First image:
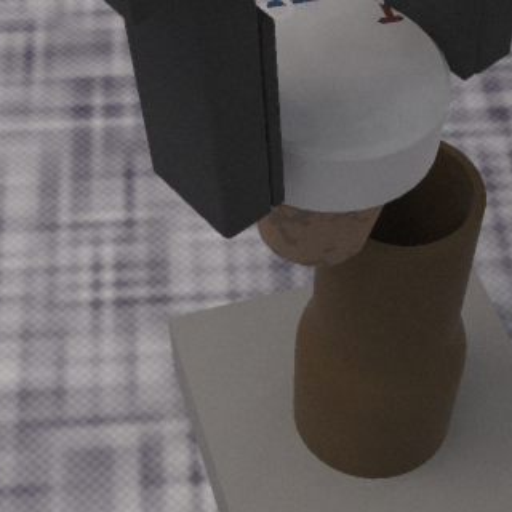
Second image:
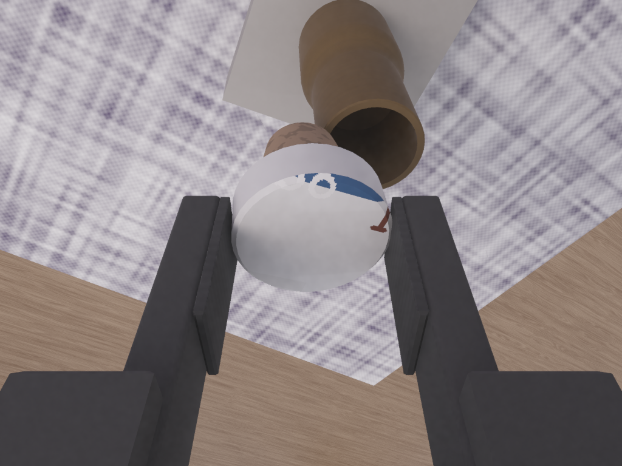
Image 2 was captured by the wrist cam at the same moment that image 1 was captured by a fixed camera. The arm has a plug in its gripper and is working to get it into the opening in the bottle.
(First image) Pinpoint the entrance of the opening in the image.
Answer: x=402, y=190
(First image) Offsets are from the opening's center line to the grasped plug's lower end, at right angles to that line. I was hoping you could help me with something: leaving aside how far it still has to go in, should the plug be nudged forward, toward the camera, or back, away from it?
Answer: back
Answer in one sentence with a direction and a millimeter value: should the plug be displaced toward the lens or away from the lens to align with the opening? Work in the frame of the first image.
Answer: It should be displaced 12.3 mm away from the lens.
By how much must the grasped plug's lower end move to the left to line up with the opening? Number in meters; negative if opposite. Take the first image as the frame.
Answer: -0.0142
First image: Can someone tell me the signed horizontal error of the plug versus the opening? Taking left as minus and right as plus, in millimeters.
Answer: -14.2 mm
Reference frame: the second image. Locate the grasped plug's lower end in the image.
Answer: x=301, y=153
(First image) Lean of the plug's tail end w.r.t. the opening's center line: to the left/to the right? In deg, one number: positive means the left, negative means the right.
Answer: -3
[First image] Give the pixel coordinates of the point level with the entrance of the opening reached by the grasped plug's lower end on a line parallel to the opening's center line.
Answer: x=312, y=238
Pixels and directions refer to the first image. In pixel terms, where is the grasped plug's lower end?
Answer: x=313, y=222
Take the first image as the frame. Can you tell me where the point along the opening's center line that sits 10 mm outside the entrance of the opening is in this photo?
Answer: x=408, y=148
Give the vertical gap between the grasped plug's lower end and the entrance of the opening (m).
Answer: 0.0040 m
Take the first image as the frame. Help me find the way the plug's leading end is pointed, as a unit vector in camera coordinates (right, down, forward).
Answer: [-0.07, 0.55, 0.83]
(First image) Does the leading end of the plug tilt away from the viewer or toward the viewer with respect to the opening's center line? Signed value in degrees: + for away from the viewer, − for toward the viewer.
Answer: -1
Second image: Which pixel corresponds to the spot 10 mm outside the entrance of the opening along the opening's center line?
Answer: x=376, y=170
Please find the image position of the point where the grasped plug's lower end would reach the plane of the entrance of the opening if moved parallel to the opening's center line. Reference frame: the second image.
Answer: x=300, y=145
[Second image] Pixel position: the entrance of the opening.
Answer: x=371, y=149
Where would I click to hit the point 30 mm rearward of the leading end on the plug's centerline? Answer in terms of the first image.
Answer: x=331, y=80
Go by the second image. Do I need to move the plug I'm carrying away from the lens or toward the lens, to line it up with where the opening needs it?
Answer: I need to move it away from the lens.
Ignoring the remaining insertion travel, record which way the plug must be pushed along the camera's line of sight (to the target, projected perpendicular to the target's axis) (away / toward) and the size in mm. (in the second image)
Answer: Away, 4.8 mm
